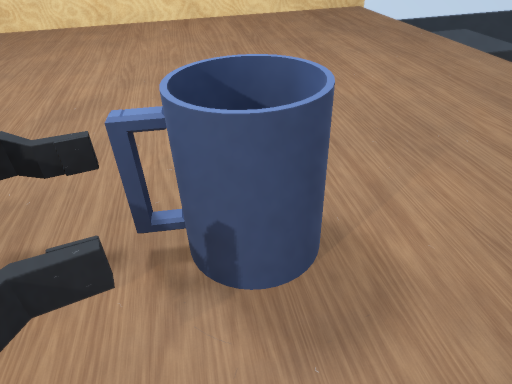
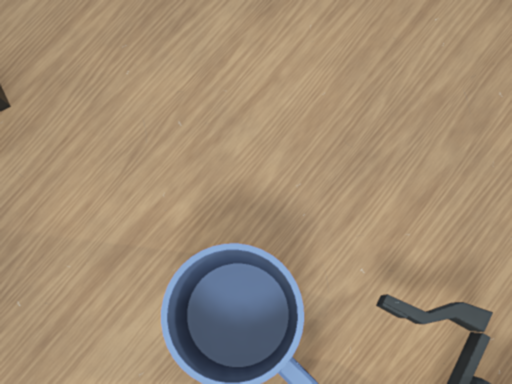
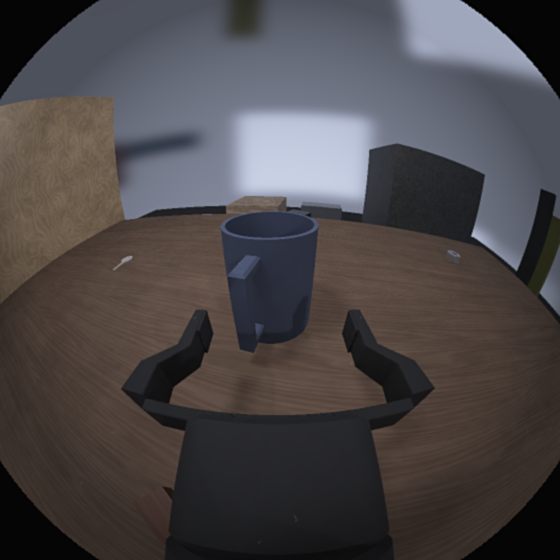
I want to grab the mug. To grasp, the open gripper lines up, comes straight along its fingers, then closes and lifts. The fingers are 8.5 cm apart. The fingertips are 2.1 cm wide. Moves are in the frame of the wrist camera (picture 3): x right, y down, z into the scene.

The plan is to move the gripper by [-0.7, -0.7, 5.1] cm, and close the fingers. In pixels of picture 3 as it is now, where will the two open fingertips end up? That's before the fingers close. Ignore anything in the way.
[221, 302] and [319, 302]

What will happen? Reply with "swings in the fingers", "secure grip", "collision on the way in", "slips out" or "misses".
secure grip

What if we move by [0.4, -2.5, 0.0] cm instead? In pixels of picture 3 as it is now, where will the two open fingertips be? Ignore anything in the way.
[215, 281] and [351, 281]

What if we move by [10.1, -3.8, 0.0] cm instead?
[369, 261] and [455, 265]

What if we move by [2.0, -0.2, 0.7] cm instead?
[242, 317] and [368, 315]

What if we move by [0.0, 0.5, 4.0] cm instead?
[226, 318] and [329, 318]
